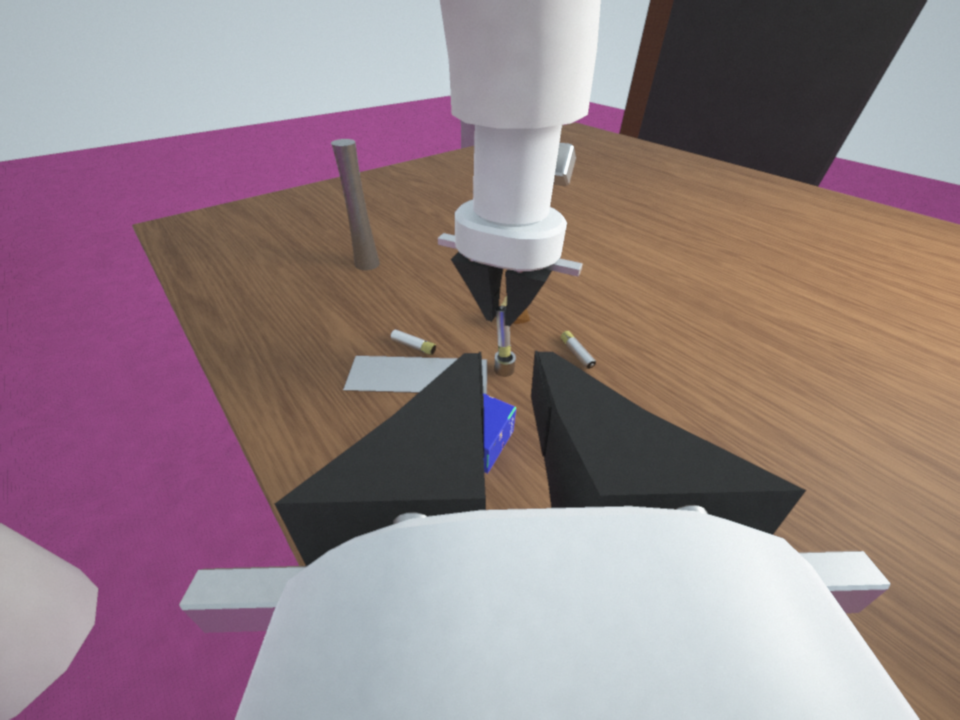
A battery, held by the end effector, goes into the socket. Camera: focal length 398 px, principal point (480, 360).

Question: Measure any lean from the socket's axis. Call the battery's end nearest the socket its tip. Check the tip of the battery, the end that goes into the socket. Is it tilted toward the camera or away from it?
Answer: Toward the camera
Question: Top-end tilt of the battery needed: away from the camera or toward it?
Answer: The top end needs tilting 8° toward the camera.
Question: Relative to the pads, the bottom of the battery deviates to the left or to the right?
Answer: Right
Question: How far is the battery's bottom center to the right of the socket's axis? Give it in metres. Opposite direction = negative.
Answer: -0.0008
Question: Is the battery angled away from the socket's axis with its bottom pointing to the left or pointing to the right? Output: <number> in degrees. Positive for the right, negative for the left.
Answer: 6
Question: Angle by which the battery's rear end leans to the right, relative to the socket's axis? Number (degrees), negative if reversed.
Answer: -6
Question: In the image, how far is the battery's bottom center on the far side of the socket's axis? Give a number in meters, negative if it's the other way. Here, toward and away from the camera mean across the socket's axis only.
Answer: 0.0016
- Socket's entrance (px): (505, 357)
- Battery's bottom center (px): (504, 353)
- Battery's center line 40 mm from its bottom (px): (502, 312)
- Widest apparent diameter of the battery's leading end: 12 px
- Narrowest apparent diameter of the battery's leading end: 7 px
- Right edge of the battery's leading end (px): (510, 353)
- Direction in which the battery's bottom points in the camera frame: [0.08, 0.82, 0.57]
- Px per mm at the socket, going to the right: 1.2
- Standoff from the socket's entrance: 0.0020 m
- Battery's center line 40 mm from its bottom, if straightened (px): (507, 316)
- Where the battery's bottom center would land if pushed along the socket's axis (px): (504, 355)
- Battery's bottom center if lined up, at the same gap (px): (505, 355)
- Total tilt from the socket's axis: 10°
